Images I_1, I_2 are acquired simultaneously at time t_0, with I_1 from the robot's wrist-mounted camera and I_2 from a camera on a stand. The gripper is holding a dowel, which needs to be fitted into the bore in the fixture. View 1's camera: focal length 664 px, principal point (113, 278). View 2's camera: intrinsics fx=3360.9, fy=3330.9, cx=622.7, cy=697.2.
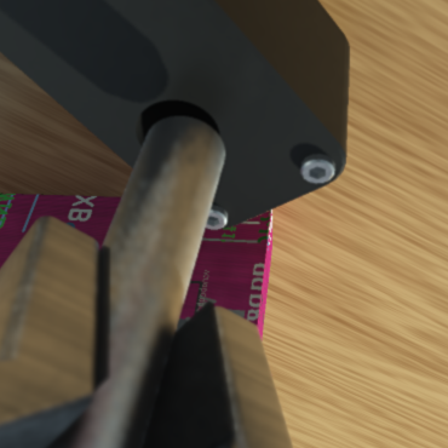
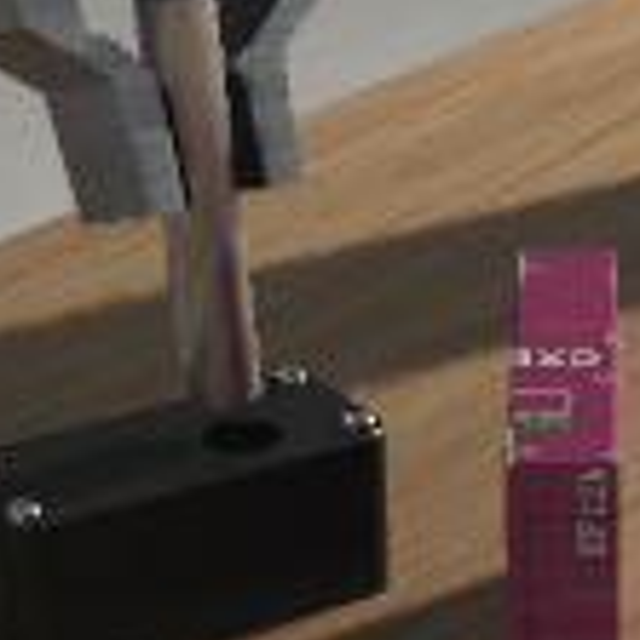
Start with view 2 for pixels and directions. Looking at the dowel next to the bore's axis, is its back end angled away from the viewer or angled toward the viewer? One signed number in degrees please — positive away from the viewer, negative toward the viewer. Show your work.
If it were straight, the dowel would be seen about 67° from end-on
It's seen about 64° from end-on
Its back end leans 67 - 64 = 3° toward the viewer, so its tip points away from the viewer
Answer: -3
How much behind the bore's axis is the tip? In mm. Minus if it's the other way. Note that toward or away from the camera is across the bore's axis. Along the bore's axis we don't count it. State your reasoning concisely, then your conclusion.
View 2: tip at (224, 402), bore at (240, 435)
View 1: tip at (186, 143), bore at (177, 134)
Let g be the gap along the axis, d the offset away from view 2's camera, and s the offset to the right in view 2
s ≈ -2.4 mm
In view 2 it looks 6.3 mm out along the axis: 0.91 g + 0.41 d = 6.3
In view 1 it looks 2.0 mm across the axis (right is positive): 0.91 d + 0.41 s = 2.0
Solving: g = 5.4 mm, d = 3.3 mm
Answer: 3.3
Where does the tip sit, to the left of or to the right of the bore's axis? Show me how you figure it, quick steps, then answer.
Tip at (224, 402), bore at (240, 435)
Gap along the axis ≈ 5.5 mm
Pushed straight in, it lands at (226, 429)
Its miss has a component of 13.1 px to the left
Scale that way ≈ 5.52 px/mm
Offset = 13.1 / 5.52 = 2.4 mm
Answer: left
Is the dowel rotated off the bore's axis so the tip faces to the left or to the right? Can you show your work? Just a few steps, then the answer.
Tip at (224, 402)
50 mm back along its center line: (192, 146)
If it were straight, that would be at (209, 140)
The difference has a component of 17.8 px to the left
At about 5.77 px/mm, that's 17.8 / 5.77 = 3.1 mm
Its back end leans asin(3.1 / 50) = 4° that way, so its tip points to the right
Answer: right
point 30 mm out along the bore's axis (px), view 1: (144, 263)
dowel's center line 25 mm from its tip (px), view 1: (150, 249)
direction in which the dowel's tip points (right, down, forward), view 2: [0.05, 0.85, 0.53]
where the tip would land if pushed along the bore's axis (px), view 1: (191, 122)
